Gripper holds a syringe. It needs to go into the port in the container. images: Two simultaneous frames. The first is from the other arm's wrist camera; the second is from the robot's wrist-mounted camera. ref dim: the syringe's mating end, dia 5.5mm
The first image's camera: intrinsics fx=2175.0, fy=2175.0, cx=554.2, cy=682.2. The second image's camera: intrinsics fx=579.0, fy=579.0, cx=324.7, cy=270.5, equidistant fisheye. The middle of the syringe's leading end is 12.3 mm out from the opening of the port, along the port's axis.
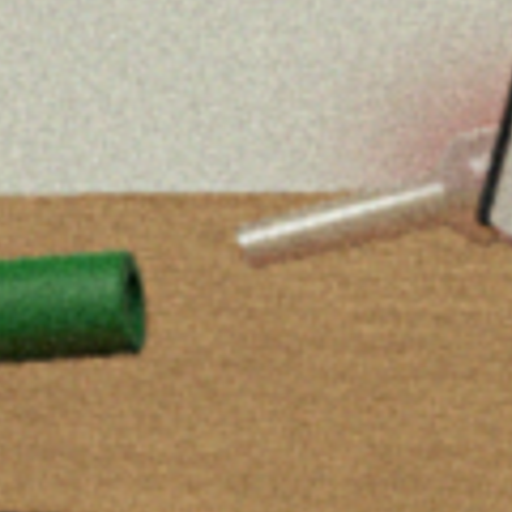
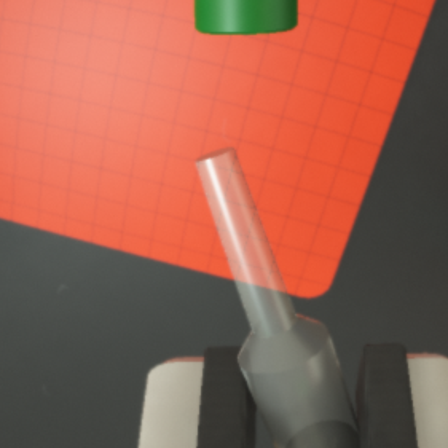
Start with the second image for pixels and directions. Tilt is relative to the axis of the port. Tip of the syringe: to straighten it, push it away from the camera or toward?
Toward
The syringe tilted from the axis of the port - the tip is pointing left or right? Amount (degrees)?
16 deg left
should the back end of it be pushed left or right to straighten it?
left
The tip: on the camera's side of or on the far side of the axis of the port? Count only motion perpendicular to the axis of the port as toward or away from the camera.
Camera's side
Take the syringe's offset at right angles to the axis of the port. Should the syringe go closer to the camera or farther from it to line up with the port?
Farther
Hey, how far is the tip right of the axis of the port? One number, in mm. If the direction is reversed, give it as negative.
-3.8
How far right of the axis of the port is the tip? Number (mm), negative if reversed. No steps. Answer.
-3.8
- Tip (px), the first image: [240, 249]
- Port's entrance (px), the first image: [135, 302]
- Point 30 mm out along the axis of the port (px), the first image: [422, 280]
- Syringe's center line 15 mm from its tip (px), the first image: [383, 213]
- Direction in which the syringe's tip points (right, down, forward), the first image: [-0.95, 0.27, -0.16]
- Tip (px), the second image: [214, 153]
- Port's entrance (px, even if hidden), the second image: [246, 29]
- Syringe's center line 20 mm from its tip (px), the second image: [272, 316]
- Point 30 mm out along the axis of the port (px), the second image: [254, 273]
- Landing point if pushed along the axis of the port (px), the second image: [209, 36]
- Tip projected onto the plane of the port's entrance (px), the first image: [120, 258]
